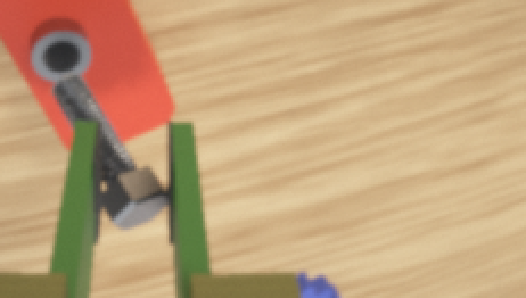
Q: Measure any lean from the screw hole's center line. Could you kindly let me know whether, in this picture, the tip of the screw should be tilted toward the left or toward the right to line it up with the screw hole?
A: The tip should be tilted toward the right.
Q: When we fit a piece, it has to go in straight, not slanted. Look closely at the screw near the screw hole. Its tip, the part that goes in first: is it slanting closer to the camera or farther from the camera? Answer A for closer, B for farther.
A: A
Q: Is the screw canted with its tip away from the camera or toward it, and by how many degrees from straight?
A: Tip toward the camera, 23°
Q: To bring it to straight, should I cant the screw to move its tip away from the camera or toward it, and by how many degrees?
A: Tip away from the camera, 23°
